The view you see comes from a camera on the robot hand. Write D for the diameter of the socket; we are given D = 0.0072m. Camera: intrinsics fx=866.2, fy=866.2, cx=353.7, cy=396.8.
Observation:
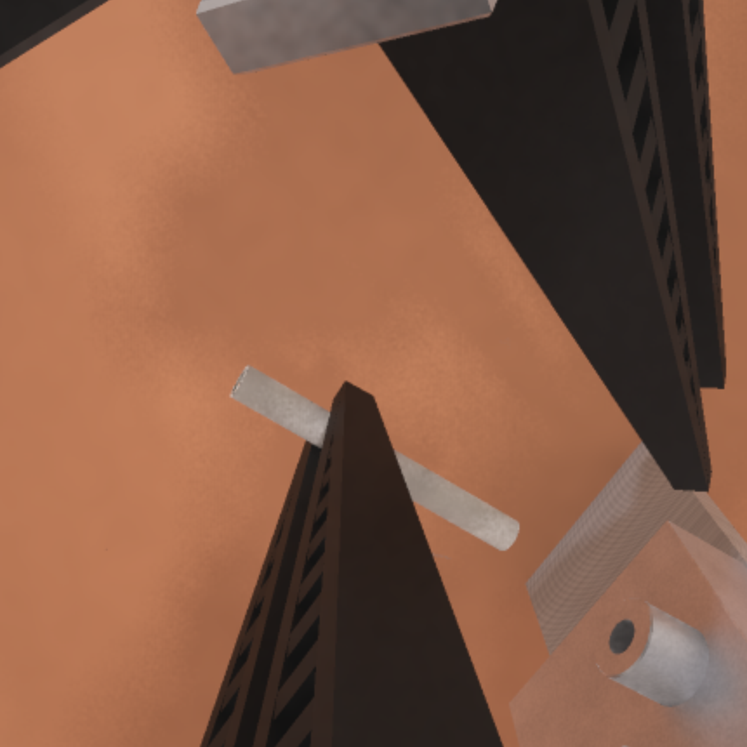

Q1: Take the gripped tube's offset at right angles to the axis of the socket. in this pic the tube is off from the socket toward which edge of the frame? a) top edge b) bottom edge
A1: a

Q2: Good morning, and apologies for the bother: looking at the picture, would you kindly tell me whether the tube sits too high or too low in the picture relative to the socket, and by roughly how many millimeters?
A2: Too high, by 6.7 mm

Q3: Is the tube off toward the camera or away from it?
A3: toward

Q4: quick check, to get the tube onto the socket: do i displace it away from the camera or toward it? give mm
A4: away from the camera, 2.5 mm
